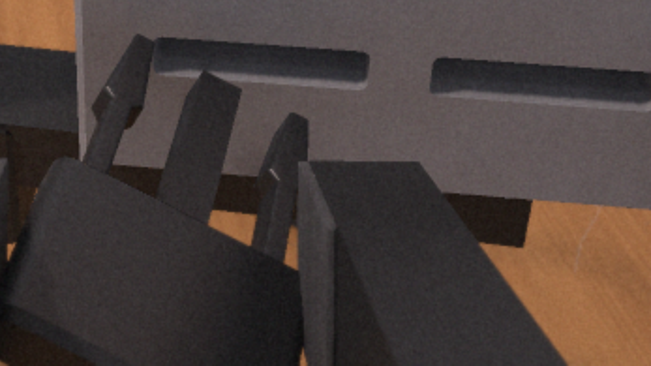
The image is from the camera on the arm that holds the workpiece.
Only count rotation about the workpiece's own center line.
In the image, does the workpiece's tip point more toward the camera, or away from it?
away
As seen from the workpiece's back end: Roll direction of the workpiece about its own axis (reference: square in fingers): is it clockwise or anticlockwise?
clockwise
